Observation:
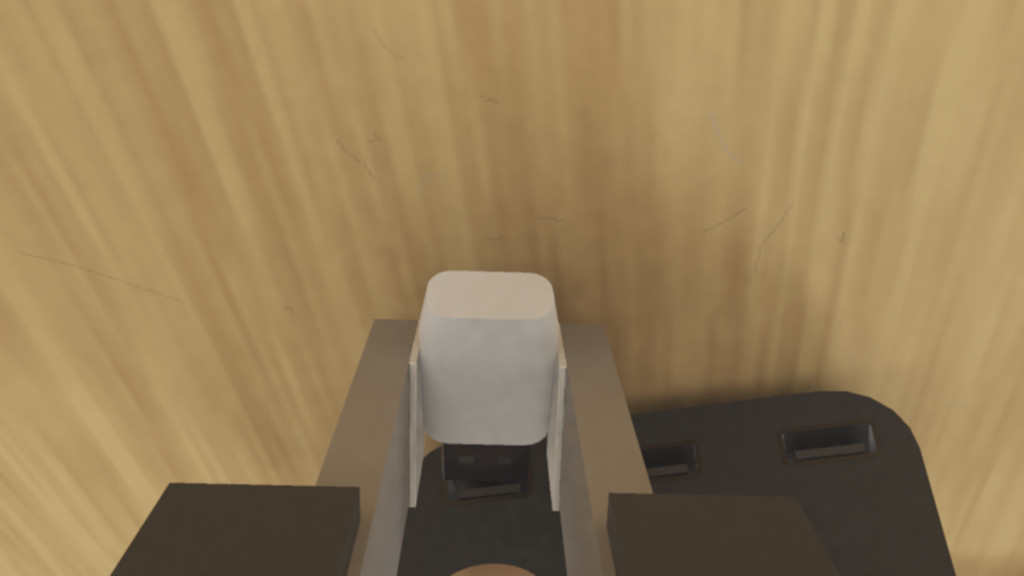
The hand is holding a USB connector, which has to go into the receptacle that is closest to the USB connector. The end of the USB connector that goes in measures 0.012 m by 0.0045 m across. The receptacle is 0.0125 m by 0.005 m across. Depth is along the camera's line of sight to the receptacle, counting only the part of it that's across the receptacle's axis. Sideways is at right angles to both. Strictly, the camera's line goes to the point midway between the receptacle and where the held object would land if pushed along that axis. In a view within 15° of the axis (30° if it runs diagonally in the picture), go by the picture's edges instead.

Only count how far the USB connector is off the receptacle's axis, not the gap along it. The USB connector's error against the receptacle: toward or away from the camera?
Toward
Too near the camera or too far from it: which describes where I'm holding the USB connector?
Too near the camera.
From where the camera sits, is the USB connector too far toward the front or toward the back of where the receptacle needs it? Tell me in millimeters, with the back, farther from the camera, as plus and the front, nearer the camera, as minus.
-3.1 mm
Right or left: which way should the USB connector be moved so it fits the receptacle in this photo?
left
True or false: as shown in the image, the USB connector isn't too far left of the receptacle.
True
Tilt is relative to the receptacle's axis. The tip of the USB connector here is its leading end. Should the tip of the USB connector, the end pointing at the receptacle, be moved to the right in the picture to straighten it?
Yes
